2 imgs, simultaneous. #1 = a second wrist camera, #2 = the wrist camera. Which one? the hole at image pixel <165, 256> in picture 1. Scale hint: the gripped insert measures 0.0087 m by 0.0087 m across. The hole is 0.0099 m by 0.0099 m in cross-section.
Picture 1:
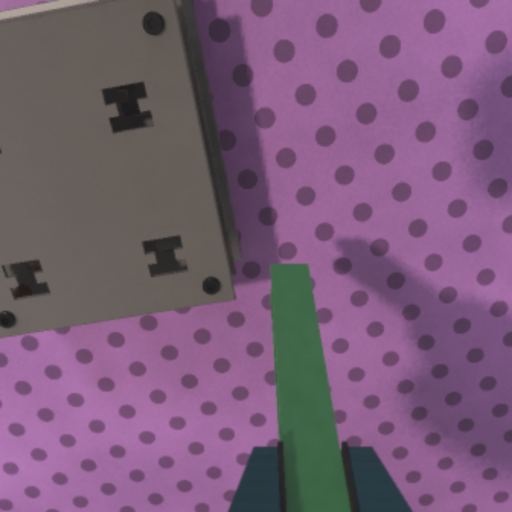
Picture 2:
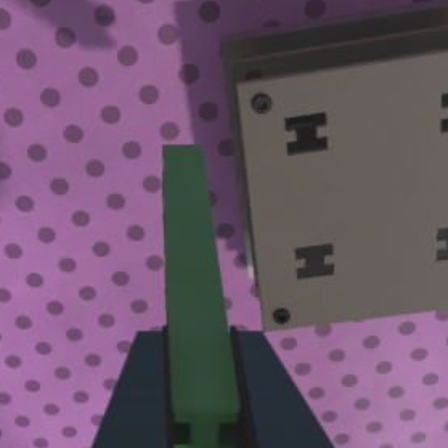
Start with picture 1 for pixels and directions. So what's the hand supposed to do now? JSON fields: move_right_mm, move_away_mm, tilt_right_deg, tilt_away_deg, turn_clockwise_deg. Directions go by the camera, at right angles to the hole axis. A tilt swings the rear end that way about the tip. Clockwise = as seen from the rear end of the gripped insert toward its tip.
{"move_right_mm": -30.5, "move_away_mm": 2.6, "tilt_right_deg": 0, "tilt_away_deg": -1, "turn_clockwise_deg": -10}
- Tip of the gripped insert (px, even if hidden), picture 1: (289, 280)
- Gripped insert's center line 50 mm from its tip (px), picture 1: (302, 396)
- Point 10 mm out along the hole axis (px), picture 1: (161, 272)
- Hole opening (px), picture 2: (306, 134)
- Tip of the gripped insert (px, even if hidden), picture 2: (181, 162)
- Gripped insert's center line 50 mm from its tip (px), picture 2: (191, 280)
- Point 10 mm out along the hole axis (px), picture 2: (313, 151)
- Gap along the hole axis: 16.0 mm
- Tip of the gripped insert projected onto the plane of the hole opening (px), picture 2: (179, 134)
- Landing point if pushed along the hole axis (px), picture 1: (285, 254)

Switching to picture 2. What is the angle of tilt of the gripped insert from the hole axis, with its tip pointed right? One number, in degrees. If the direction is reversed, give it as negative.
-0.6
